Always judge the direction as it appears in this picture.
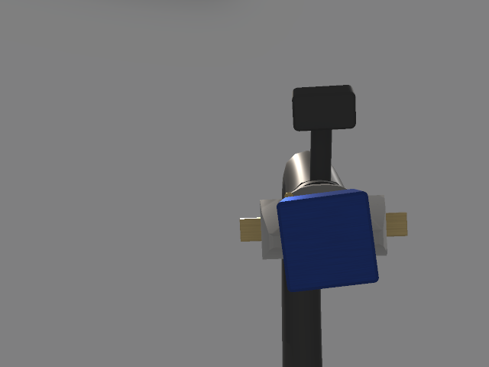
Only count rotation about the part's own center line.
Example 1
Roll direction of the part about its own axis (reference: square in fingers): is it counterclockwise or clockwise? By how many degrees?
counterclockwise, 5.1°
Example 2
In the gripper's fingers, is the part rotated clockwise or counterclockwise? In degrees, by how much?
counterclockwise, 5.1°
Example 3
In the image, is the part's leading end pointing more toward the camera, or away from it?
toward
